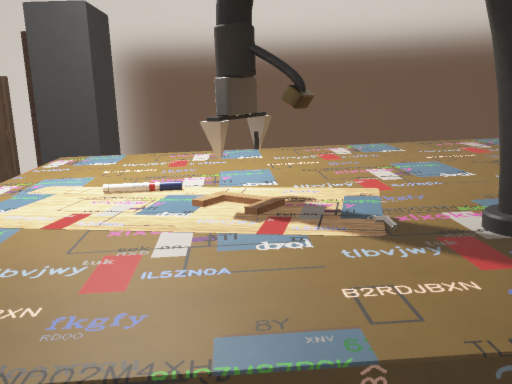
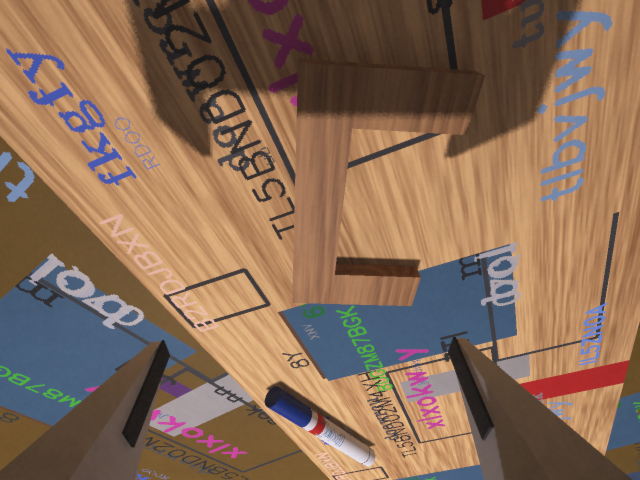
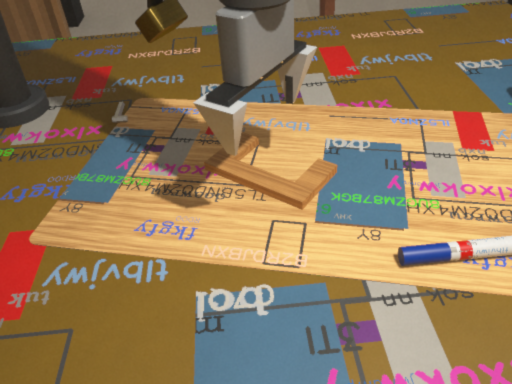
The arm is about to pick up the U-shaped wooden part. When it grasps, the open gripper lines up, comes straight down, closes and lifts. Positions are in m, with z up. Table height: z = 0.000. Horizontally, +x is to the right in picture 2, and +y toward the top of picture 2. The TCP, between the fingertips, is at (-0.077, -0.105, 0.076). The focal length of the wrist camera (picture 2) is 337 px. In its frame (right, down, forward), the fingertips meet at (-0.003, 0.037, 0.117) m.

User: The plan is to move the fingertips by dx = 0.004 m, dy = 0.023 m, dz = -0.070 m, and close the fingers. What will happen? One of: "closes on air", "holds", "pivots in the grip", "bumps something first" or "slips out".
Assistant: holds

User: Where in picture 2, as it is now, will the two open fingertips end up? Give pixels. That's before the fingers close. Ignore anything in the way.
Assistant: (213, 191) and (419, 191)

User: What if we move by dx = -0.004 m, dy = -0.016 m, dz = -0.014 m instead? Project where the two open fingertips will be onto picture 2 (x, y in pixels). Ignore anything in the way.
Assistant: (178, 343) and (419, 340)

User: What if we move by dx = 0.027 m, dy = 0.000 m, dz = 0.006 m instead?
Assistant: (243, 360) and (534, 356)

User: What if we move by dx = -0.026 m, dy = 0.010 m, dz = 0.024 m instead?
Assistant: (26, 404) and (392, 398)

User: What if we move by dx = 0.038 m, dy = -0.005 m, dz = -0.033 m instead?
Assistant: (285, 288) and (508, 287)
